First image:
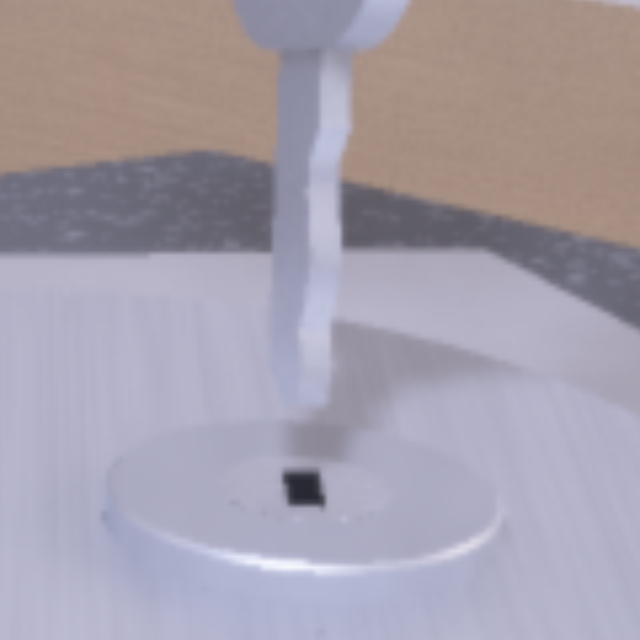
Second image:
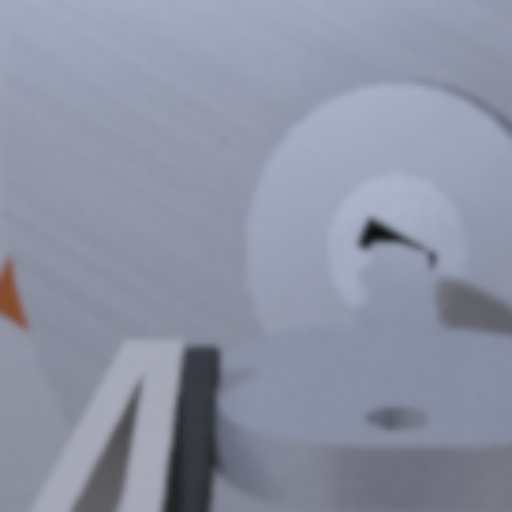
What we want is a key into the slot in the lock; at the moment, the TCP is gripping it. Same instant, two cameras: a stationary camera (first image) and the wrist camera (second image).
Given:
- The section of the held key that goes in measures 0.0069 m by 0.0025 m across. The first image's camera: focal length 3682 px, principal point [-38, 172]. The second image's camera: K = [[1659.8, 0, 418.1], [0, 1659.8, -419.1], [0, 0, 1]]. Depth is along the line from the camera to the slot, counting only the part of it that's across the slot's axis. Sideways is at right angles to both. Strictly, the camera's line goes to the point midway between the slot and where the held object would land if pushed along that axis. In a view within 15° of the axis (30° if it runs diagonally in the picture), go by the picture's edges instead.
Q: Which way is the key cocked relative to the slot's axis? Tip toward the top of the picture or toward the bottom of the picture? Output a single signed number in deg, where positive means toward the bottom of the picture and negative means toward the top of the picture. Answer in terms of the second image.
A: -13
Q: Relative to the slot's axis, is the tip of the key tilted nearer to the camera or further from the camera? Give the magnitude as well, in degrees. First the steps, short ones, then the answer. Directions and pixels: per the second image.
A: Tip at [385, 257]
30 mm back along its center line: [393, 372]
If it were straight, that would be at [275, 310]
The difference has a component of 82.1 px nearer to the camera
At about 14.11 px/mm, that's 82.1 / 14.11 = 5.8 mm
Its rear end leans asin(5.8 / 30) = 11° that way, so its tip points further from the camera
Answer: Further, 11°
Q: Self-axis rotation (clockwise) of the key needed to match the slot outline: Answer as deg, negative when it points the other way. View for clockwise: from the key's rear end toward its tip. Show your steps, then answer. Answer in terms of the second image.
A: Across its tip, its midline runs from [373, 257] to [397, 258]
Matched to the slot, that would run from [374, 252] to [396, 263]
So it's rolled about 24° anticlockwise
Answer: 24
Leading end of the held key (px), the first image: [304, 405]
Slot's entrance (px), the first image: [303, 488]
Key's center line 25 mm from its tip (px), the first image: [316, 64]
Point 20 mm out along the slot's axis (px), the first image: [322, 229]
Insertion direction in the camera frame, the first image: [-0.04, 0.96, 0.29]
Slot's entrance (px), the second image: [397, 250]
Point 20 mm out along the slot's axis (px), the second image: [333, 279]
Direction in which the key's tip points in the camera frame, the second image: [-0.04, 0.14, 0.99]
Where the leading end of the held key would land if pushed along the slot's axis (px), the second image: [403, 249]
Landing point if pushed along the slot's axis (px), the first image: [298, 486]
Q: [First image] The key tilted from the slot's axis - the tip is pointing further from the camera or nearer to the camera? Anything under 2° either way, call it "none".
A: Nearer
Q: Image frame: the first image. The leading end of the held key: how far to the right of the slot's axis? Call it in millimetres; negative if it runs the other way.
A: -0.4
